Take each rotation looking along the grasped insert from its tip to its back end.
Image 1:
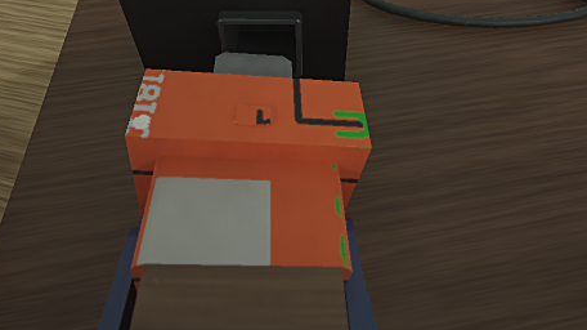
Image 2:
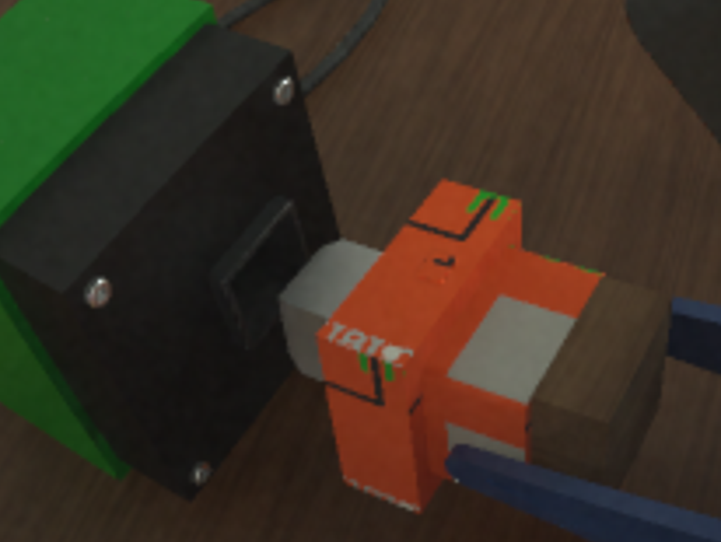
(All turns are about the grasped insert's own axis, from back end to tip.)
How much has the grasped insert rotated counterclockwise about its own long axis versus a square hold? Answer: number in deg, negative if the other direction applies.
+9
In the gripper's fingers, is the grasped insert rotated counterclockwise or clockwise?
Counterclockwise
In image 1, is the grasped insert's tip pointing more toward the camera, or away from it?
Away
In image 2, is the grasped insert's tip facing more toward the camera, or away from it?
Away
